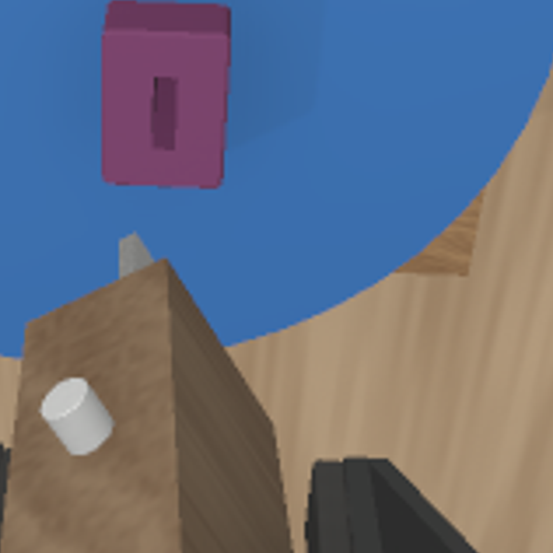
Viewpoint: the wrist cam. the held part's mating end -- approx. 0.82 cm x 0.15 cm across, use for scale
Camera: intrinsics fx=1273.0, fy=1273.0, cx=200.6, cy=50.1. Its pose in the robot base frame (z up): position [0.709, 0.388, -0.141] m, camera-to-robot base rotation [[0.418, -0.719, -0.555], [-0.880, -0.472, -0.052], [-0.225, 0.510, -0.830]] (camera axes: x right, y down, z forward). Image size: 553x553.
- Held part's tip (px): (150, 269)
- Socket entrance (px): (164, 114)
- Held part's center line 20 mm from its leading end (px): (154, 424)
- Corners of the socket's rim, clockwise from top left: (153, 77), (177, 78), (175, 150), (151, 149)
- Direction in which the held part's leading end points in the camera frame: [-0.05, -0.41, 0.91]
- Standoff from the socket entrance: 26 mm
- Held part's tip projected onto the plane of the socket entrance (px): (162, 102)
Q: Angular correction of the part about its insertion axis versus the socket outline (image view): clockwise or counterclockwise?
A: clockwise
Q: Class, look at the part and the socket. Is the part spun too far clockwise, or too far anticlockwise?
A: anticlockwise
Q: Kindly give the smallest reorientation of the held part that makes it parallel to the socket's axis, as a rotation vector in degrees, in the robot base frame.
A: [0, -9, -2]
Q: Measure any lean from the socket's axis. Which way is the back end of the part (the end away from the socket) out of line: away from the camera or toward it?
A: Toward it
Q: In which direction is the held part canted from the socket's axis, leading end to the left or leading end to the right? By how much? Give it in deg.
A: 3.3 degrees left
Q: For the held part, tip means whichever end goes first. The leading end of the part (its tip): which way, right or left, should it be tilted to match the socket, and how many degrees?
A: Right, 3.3°
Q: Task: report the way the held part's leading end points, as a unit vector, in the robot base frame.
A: [-0.24, 0.19, -0.95]
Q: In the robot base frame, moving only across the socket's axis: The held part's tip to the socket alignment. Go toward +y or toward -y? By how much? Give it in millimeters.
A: 1 mm -y
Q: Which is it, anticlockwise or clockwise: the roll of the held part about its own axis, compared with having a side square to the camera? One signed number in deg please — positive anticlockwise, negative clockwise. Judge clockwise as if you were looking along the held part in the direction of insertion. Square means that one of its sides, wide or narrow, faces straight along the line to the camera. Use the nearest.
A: +27.0
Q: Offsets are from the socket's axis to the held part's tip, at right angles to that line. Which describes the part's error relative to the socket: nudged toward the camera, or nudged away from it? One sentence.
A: It's nudged toward the camera.
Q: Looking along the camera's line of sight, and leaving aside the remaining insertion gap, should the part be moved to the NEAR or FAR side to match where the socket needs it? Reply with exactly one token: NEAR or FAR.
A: FAR
